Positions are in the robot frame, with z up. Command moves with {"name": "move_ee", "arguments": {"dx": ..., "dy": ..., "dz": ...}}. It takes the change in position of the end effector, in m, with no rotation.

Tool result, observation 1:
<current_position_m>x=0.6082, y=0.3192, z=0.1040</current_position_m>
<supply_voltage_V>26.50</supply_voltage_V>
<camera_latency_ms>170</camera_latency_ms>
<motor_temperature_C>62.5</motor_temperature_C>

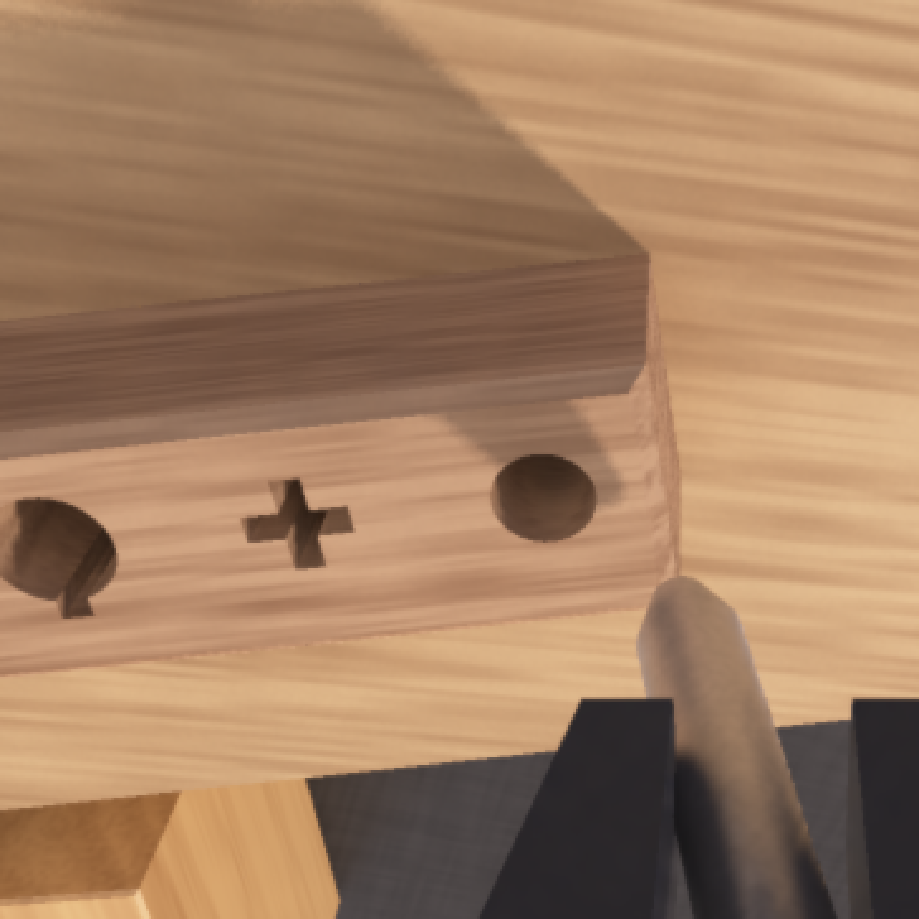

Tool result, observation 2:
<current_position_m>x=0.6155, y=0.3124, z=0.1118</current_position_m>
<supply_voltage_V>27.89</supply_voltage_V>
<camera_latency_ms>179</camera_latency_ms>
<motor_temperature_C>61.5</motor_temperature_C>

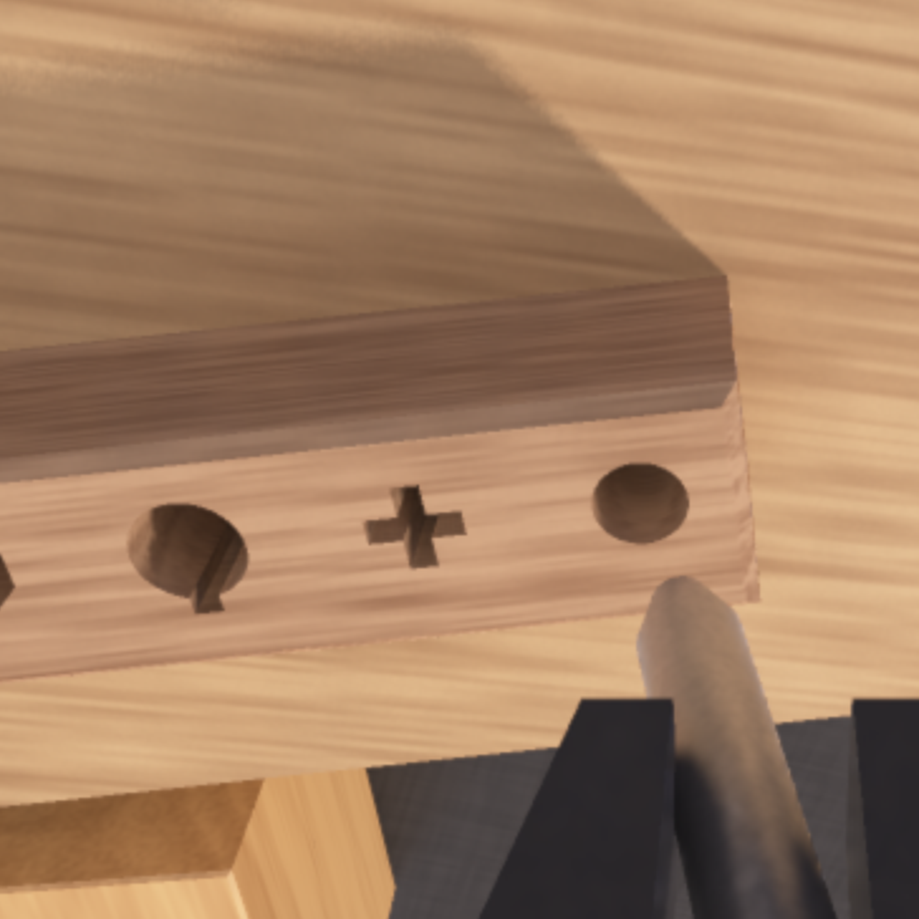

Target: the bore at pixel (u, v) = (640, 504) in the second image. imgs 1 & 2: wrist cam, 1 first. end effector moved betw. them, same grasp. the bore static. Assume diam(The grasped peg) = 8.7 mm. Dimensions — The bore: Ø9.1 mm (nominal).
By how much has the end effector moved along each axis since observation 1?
x=0.0073, y=-0.0068, z=0.0078
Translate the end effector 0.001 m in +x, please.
{"name": "move_ee", "arguments": {"dx": 0.0010, "dy": 0.0000, "dz": 0.0000}}
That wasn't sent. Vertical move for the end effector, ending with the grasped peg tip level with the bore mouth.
{"name": "move_ee", "arguments": {"dx": 0.0000, "dy": 0.0000, "dz": -0.0145}}
